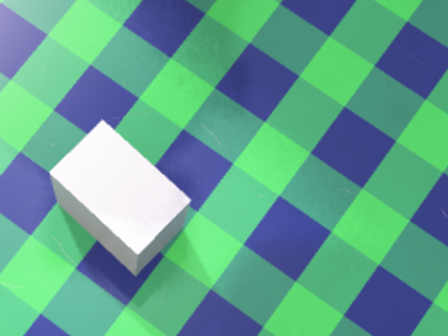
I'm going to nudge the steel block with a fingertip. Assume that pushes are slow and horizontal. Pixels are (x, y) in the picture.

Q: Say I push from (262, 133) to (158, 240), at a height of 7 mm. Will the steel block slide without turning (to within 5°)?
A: No.
